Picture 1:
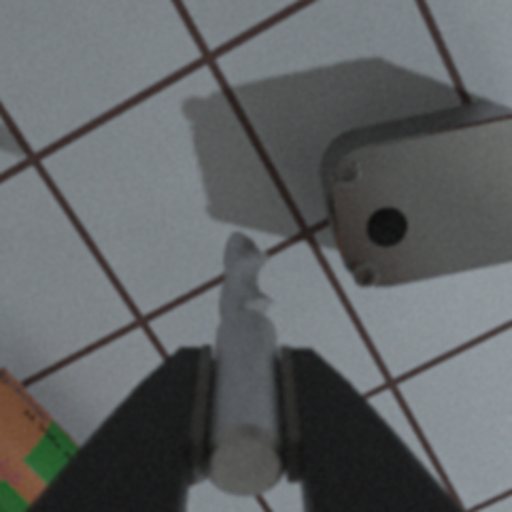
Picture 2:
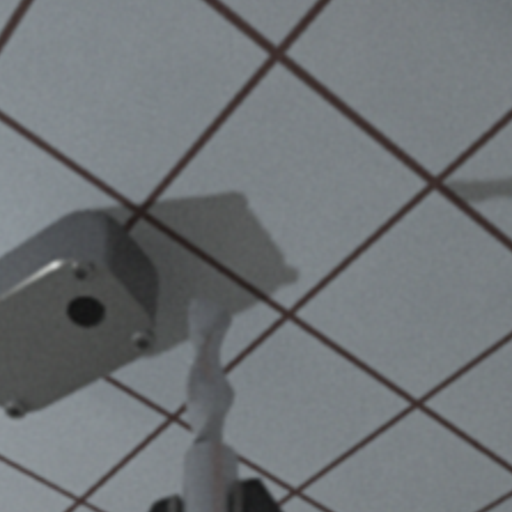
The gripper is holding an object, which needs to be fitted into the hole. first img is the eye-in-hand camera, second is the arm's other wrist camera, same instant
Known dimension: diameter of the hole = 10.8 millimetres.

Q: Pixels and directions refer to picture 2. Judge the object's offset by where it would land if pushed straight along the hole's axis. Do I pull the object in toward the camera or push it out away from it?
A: Push it out away from the camera, 17 mm.

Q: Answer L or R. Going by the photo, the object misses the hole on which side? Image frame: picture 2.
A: R

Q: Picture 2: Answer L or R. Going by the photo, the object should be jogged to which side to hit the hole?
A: L
